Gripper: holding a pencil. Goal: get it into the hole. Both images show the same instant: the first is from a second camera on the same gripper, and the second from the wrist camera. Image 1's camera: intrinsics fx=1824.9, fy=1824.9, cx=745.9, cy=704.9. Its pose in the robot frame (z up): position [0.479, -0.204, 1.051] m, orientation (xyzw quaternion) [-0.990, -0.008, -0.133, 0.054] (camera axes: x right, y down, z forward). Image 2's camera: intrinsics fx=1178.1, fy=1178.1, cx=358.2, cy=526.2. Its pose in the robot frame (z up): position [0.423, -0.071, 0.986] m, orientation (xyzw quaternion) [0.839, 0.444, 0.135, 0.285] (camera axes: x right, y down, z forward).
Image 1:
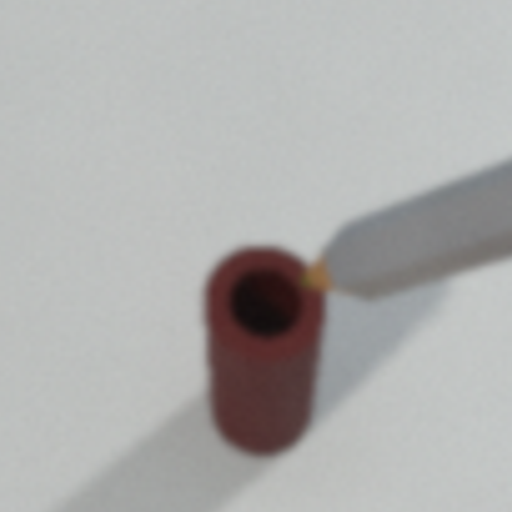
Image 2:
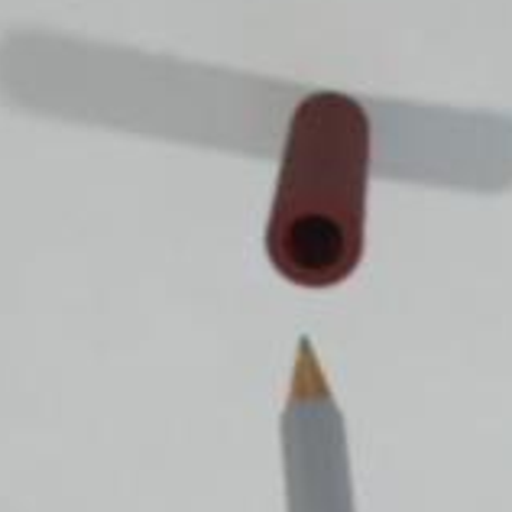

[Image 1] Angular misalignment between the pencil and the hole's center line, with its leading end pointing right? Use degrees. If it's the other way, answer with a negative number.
-23.2
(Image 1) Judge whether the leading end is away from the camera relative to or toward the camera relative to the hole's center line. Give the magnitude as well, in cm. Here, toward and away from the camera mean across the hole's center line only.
0.35 cm toward
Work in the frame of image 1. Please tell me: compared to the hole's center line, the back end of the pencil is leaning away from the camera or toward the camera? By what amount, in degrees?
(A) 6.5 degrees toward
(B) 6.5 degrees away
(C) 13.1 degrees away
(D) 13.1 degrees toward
A
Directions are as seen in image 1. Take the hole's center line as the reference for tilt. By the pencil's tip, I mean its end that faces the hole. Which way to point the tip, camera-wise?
Toward the camera.
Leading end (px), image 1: (304, 281)
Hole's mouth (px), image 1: (265, 303)
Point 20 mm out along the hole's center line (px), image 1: (267, 251)
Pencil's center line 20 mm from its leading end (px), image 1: (379, 254)
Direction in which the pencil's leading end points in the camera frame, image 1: [-0.62, -0.03, 0.79]
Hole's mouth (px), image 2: (314, 242)
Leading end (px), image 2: (303, 336)
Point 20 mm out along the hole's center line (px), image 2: (306, 297)
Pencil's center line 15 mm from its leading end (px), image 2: (311, 418)
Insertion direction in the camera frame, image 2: [0.03, -0.60, 0.80]
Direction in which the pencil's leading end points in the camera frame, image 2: [-0.10, -0.86, 0.50]
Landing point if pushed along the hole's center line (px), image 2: (312, 276)
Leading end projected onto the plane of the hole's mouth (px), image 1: (299, 333)
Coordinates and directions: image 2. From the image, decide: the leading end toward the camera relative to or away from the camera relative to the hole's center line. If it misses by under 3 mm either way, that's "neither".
Away
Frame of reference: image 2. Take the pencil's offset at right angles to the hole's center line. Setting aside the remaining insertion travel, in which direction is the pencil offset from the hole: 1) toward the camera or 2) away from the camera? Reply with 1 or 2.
2
